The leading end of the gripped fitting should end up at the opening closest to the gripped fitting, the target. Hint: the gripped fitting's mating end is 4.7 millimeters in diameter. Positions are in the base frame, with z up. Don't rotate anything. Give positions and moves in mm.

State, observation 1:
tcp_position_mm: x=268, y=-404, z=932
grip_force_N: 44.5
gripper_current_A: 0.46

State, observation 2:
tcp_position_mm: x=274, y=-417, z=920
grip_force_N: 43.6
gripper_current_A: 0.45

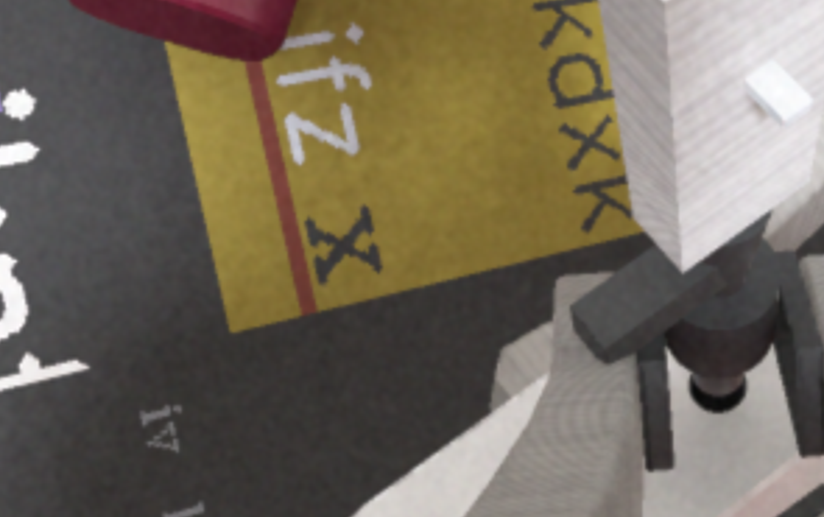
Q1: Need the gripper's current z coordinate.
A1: 920 mm

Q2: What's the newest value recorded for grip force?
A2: 43.6 N

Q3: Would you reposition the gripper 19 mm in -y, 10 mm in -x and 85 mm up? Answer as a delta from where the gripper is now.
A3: x=-10, y=-19, z=85
